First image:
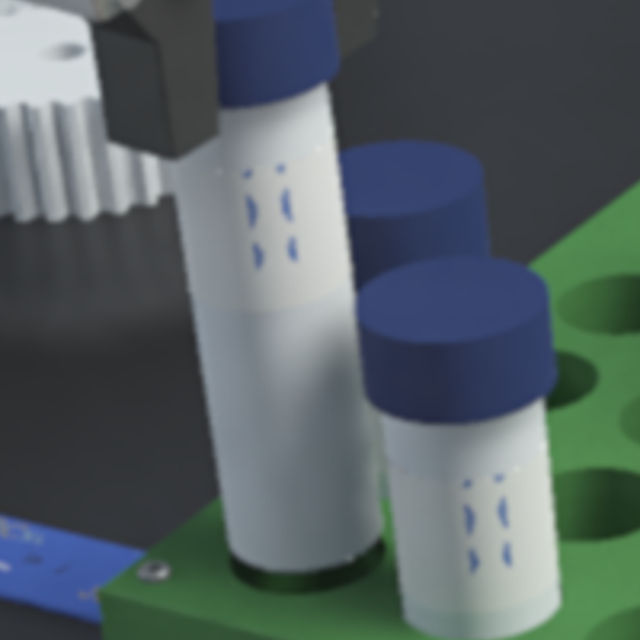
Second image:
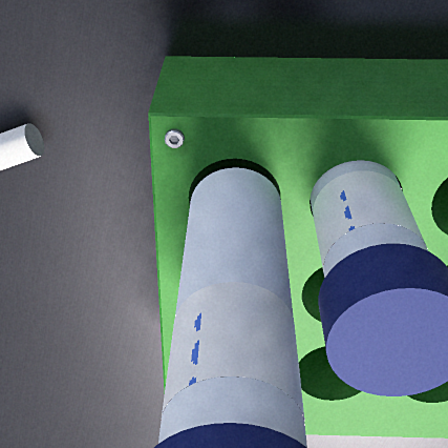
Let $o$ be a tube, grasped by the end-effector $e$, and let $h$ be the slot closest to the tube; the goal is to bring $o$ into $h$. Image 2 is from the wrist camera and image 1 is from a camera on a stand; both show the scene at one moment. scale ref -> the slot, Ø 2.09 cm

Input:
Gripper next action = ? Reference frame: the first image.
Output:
It's lined up and straight, so push it straight in.
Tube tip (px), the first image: (307, 538)
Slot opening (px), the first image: (307, 555)
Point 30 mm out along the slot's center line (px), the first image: (281, 352)
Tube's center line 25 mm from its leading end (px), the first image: (283, 369)
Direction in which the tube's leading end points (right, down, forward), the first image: [0.05, 0.86, 0.51]
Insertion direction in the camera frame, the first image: [0.04, 0.86, 0.51]
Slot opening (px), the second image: (234, 198)
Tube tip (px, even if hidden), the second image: (235, 205)
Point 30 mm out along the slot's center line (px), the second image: (233, 288)
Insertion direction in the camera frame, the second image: [0.03, -0.47, 0.88]
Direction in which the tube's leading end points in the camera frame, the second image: [0.03, -0.46, 0.89]
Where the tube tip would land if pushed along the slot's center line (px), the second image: (235, 198)
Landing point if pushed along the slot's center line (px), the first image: (309, 554)
